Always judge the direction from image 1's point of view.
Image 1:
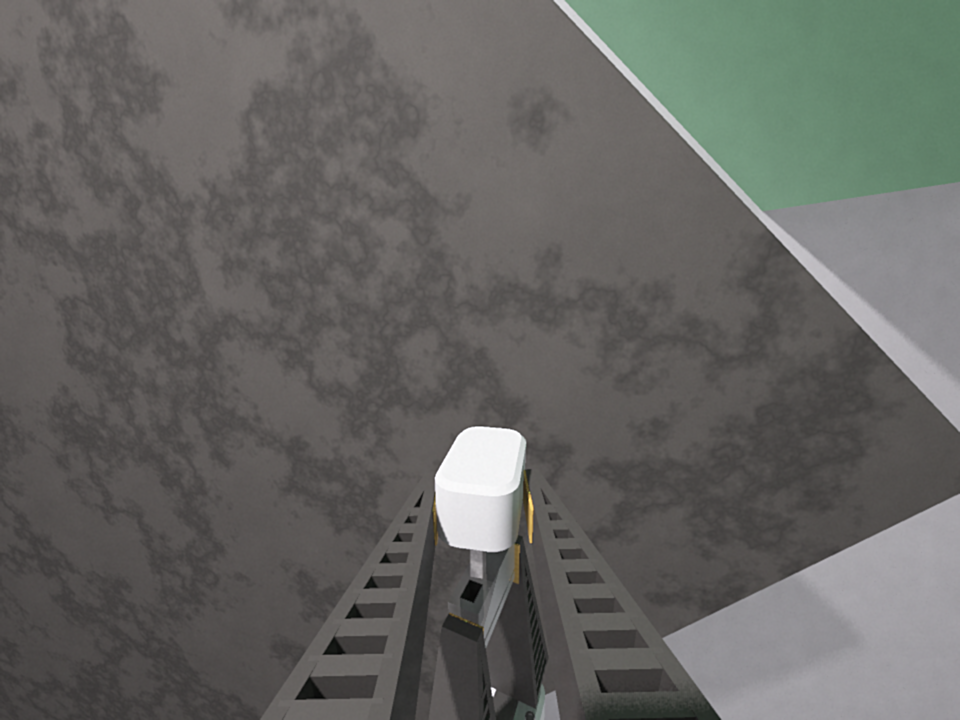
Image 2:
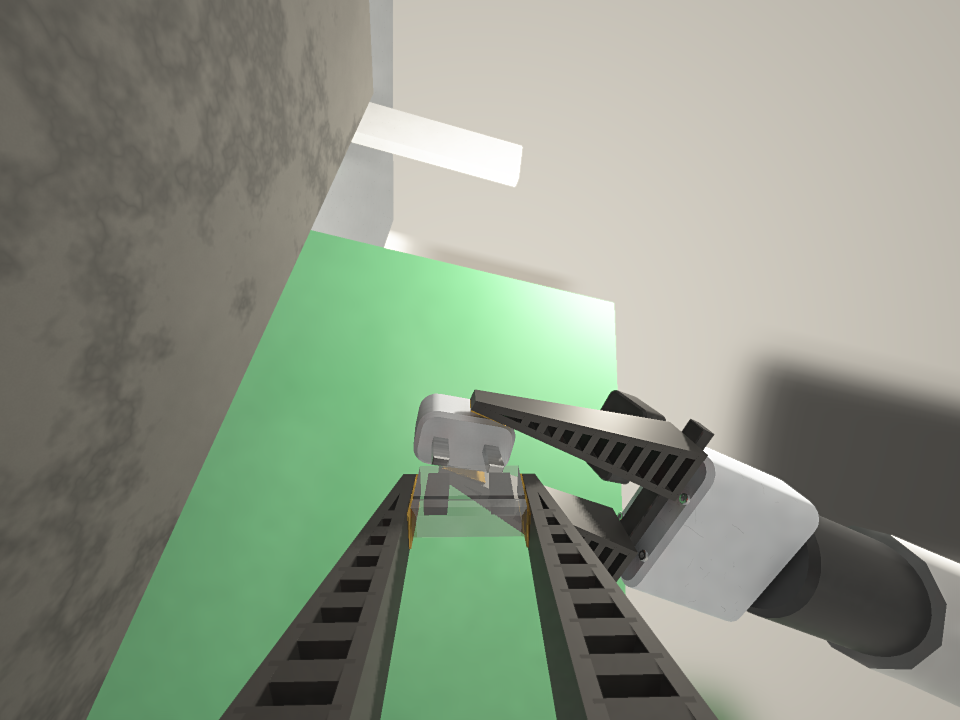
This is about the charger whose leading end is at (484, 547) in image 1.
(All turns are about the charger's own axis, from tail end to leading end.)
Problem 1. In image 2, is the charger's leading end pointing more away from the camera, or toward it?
toward
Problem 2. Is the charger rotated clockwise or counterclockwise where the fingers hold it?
clockwise
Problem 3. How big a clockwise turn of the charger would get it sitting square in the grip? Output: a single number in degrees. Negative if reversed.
-11
